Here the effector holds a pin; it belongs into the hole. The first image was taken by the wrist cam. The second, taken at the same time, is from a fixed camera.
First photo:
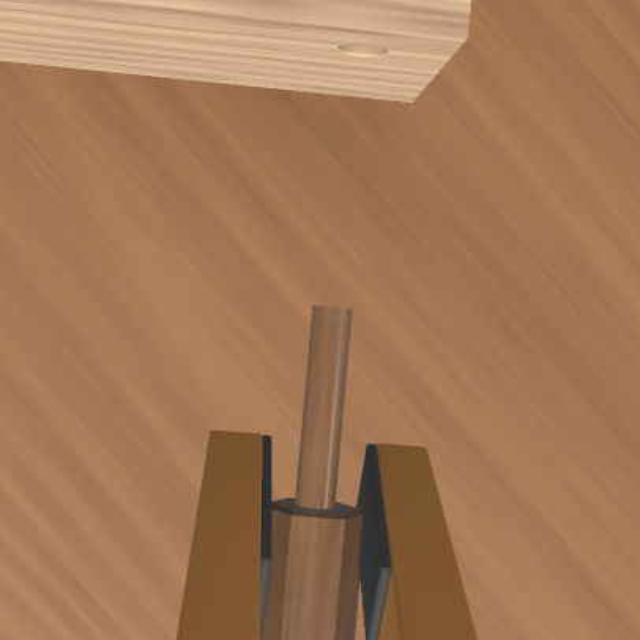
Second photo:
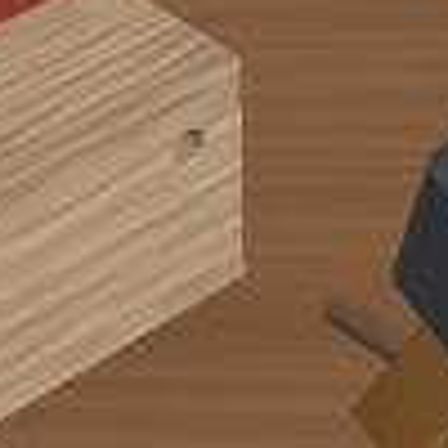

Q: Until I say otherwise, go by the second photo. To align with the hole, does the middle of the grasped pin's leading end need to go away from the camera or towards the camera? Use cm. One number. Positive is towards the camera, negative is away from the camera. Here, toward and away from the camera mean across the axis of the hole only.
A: 0.83
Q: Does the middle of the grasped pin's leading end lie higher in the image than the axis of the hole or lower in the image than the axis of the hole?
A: Lower
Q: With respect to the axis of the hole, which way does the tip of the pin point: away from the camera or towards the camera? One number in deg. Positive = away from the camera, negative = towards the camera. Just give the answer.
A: 0.0
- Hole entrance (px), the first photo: (362, 50)
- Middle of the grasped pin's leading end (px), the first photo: (332, 307)
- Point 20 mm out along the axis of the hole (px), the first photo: (345, 245)
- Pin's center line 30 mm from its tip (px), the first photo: (308, 579)
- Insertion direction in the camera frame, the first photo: [0.09, -1.00, 0.02]
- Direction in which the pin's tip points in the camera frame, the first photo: [0.09, -1.00, 0.02]
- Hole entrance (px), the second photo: (190, 147)
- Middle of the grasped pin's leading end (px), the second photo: (335, 306)
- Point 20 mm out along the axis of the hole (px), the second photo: (300, 216)
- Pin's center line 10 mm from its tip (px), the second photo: (392, 343)
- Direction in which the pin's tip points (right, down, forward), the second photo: [-0.73, -0.47, 0.50]
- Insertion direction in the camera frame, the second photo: [-0.73, -0.47, 0.49]
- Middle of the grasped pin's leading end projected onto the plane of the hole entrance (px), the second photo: (192, 216)
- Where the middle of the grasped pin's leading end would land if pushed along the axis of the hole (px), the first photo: (353, 71)
